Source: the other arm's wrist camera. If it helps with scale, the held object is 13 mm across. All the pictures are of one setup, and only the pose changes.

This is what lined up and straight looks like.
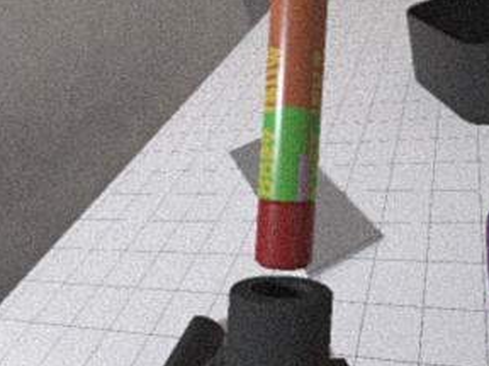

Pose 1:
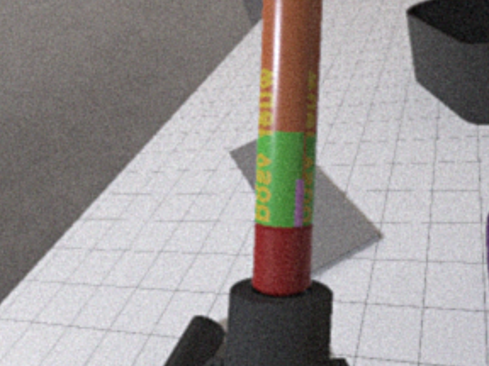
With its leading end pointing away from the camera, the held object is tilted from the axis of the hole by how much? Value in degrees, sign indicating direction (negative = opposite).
3
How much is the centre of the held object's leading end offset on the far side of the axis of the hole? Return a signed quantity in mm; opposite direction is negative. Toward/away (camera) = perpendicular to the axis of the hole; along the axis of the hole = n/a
0.0
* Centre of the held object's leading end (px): [281, 286]
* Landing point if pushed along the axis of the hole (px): [281, 288]

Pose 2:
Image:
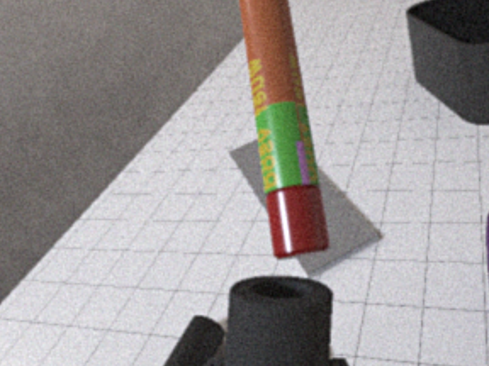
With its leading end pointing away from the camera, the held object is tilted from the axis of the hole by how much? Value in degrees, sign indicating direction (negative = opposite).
-17
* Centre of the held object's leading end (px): [302, 255]
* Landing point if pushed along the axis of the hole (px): [300, 289]
